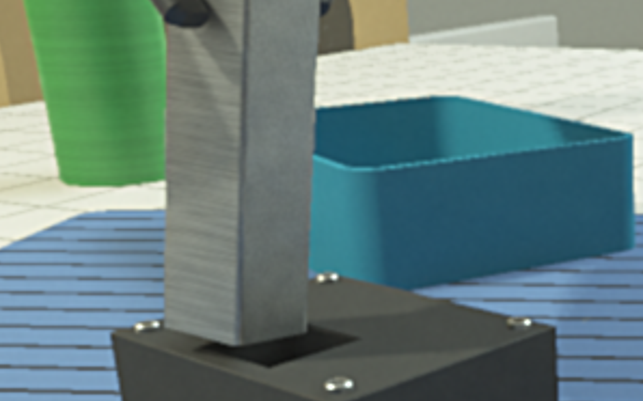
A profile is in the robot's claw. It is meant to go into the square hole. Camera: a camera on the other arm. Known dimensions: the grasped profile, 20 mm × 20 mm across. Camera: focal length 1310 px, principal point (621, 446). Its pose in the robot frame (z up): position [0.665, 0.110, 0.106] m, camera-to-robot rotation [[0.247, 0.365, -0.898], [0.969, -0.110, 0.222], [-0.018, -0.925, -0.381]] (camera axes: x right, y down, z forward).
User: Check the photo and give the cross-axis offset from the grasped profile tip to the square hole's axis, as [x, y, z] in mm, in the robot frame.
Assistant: [1.0, 8.3, 0.0]

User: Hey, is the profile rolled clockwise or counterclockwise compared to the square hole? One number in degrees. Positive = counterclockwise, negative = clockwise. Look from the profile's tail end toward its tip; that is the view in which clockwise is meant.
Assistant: +11

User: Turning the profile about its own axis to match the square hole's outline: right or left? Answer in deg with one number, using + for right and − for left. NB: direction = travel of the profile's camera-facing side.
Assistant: -11

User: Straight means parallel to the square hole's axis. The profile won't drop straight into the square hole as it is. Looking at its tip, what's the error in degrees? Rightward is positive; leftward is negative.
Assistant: -9°

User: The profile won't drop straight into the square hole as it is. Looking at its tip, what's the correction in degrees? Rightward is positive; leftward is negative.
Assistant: +9°

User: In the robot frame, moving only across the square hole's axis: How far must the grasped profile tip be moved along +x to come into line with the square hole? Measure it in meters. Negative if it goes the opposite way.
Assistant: +0.0010

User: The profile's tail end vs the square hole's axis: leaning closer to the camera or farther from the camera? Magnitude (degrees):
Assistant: Farther, 3°

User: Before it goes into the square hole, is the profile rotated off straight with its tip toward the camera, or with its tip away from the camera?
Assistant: It's rotated with its tip toward the camera.
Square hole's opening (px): (281, 342)
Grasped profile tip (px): (236, 328)
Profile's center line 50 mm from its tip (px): (242, 67)
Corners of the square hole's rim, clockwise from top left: (202, 346), (291, 320), (359, 338), (270, 367)
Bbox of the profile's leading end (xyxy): [160, 312, 309, 346]
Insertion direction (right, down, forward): [0.02, 0.92, 0.38]
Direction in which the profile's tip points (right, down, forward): [-0.11, 0.95, 0.30]
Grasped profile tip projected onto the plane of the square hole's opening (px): (238, 344)
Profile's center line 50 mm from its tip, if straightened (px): (200, 67)
